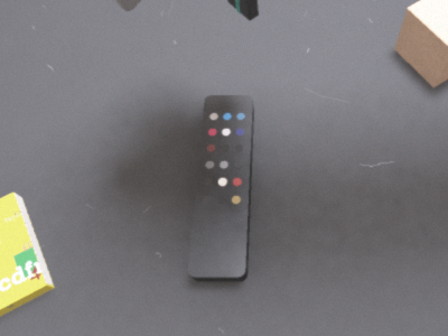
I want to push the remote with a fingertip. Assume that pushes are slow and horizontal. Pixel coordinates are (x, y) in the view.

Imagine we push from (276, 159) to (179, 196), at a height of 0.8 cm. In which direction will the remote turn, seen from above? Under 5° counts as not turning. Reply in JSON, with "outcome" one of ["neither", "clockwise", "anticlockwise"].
{"outcome": "anticlockwise"}
